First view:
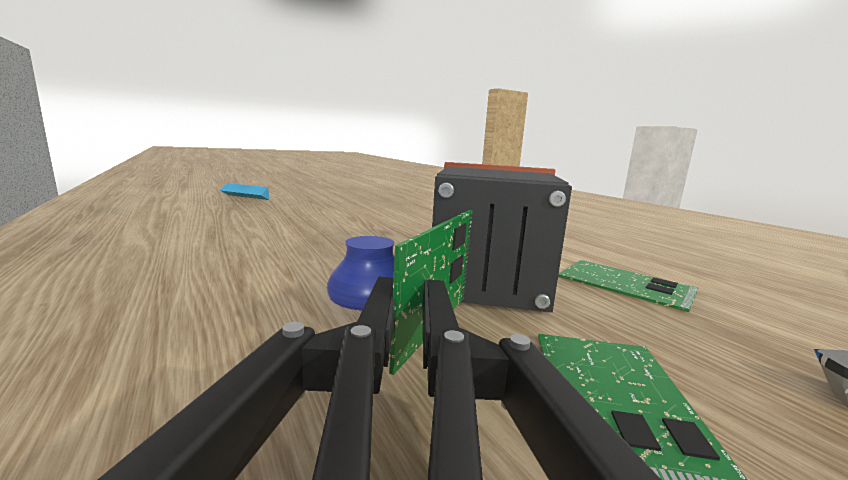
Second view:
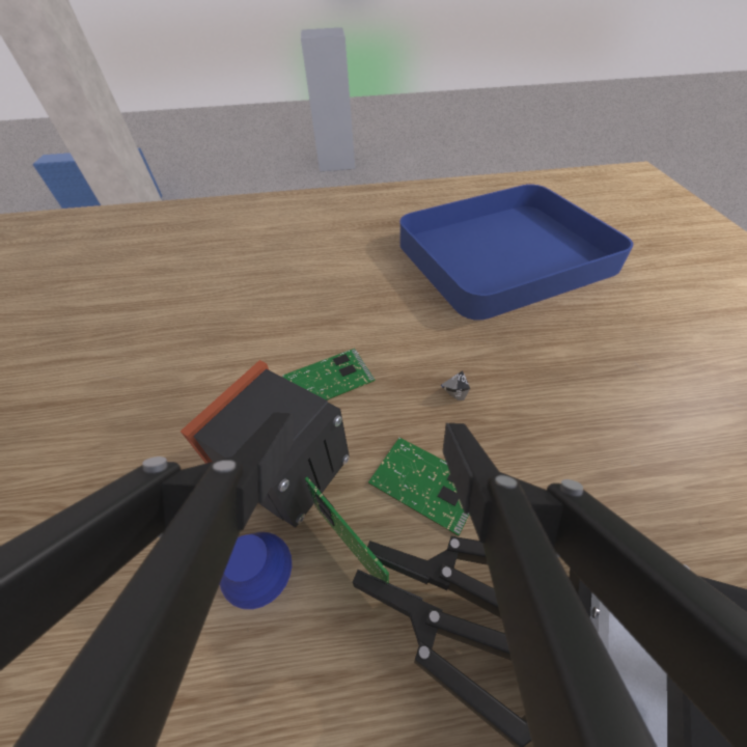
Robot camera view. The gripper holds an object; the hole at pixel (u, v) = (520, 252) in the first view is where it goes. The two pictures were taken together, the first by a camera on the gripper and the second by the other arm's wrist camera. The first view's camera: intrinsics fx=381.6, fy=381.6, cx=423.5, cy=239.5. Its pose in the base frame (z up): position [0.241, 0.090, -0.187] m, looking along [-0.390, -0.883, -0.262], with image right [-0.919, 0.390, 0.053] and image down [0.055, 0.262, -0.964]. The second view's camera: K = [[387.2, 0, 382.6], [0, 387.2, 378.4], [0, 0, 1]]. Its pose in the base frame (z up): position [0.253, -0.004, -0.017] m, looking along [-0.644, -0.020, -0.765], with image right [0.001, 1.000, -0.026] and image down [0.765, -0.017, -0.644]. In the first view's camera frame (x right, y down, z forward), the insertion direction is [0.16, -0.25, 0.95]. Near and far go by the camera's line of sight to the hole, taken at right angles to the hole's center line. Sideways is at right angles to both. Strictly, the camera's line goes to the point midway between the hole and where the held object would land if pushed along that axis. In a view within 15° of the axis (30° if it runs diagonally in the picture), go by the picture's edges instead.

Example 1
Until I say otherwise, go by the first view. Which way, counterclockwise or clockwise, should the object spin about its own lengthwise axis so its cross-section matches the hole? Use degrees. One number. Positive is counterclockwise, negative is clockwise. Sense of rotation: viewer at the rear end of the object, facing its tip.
+1
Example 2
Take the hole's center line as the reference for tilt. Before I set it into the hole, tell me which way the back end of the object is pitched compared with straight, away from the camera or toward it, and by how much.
Toward the camera by 2°
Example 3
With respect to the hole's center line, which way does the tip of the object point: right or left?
right
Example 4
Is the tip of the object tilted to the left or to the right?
The tip is tilted to the right.
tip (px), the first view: [466, 255]
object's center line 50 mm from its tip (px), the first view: [419, 293]
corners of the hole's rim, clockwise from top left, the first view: [523, 206], [528, 206], [516, 295], [512, 294]
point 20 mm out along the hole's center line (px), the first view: [523, 266]
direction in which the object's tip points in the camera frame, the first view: [0.42, -0.22, 0.88]
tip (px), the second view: [311, 493]
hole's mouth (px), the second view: [329, 457]
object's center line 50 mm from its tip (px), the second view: [366, 558]
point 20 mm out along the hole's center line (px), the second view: [355, 472]
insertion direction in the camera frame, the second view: [-0.85, -0.39, 0.36]
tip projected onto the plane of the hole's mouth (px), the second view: [305, 489]
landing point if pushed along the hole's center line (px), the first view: [466, 252]
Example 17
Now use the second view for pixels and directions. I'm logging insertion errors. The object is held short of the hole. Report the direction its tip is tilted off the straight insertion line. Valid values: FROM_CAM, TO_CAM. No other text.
FROM_CAM
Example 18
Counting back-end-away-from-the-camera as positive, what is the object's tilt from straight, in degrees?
-5 degrees
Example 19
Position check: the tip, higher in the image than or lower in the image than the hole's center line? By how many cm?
lower, 2.35 cm
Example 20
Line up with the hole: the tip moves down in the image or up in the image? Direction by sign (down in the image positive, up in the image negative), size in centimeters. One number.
-2.35
